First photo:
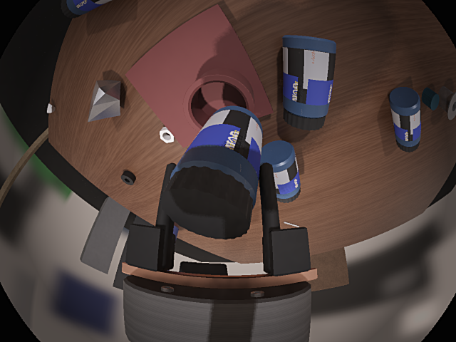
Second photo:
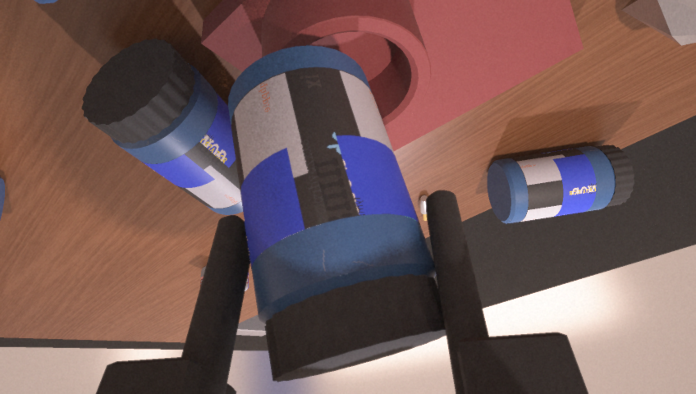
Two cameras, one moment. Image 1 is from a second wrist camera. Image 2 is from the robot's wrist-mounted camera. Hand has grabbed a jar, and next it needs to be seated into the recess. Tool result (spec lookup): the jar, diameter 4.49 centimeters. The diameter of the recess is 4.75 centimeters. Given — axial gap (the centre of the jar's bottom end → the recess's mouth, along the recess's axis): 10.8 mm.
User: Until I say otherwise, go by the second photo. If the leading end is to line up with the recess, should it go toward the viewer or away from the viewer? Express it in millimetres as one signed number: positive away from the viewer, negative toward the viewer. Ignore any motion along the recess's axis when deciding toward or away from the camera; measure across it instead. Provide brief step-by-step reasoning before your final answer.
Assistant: The second photo: leading end at (299, 98), recess at (348, 92)
The first photo: leading end at (234, 131), recess at (217, 110)
Let g be the gap along the axis, d the offset away from the second photo's camera, and s the offset to the right in the second photo
s ≈ -16.9 mm
In the second photo it looks -1.1 mm out along the axis: 0.71 g + 0.7 d + 0.06 s = -1.1
In the first photo it looks 10.9 mm out along the axis: 0.46 g - 0.86 d + 0.21 s = 10.9
Solving: g = 10.8 mm, d = -11.0 mm
So: 11.0

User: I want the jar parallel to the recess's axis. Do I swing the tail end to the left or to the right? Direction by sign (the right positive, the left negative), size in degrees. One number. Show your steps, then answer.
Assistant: Leading end at (299, 98)
50 mm back along its center line: (334, 238)
If it were straight, that would be at (312, 238)
The difference has a component of 21.4 px to the right
At about 3.79 px/mm, that's 21.4 / 3.79 = 5.6 mm
Its tail end leans asin(5.6 / 50) = 6° that way, so its leading end points to the left
So: -6

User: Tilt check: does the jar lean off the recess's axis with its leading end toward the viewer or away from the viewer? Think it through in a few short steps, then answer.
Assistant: Leading end at (299, 98)
50 mm back along its center line: (334, 238)
If it were straight, that would be at (312, 238)
The difference has a component of 4.1 px away from the viewer
At about 1.57 px/mm, that's 4.1 / 1.57 = 2.6 mm
Its tail end leans asin(2.6 / 50) = 3° that way, so its leading end points toward the viewer
So: toward
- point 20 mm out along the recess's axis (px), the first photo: (213, 121)
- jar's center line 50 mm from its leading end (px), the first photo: (219, 173)
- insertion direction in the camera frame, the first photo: [0.10, -0.73, 0.68]
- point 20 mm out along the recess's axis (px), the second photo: (356, 134)
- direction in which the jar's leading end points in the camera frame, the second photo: [-0.25, -0.86, 0.44]
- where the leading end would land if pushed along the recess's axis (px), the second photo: (297, 74)
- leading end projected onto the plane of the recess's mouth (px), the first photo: (235, 124)
